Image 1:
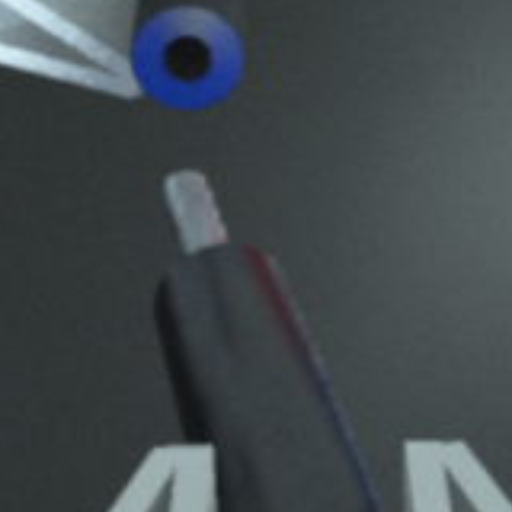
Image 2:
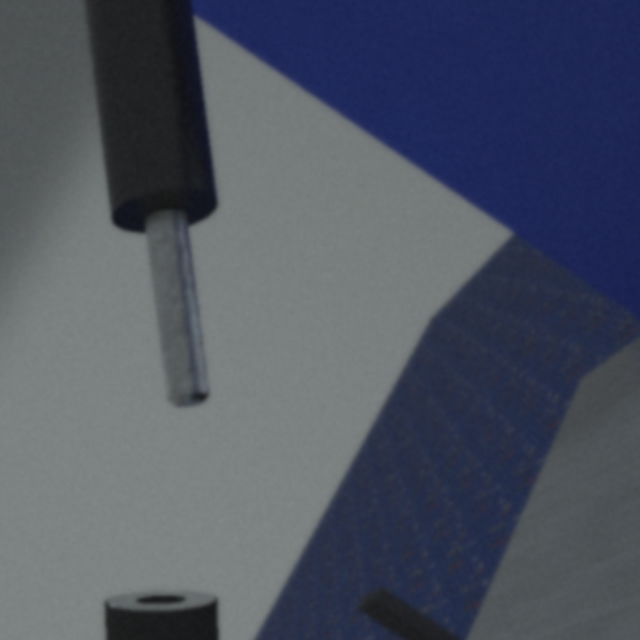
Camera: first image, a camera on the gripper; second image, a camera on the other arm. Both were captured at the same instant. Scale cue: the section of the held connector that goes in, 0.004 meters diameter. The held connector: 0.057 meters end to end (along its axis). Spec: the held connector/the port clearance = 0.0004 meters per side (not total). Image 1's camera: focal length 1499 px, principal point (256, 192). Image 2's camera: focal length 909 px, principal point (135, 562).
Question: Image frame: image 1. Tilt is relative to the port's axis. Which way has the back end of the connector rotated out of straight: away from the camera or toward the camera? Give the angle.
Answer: Toward the camera, 2°

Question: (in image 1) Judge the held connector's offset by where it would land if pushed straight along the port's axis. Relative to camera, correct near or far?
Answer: Near

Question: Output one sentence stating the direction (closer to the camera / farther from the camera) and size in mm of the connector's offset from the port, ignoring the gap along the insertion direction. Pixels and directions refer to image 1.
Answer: The connector is 4 mm farther from the camera.

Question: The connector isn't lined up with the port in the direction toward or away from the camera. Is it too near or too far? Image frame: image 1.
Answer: Too far

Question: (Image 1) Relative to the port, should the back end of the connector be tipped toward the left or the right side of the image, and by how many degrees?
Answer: Toward the left side, 10 degrees

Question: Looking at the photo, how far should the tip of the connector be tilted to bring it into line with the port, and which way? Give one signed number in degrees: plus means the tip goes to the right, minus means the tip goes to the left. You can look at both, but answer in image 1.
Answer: 10°
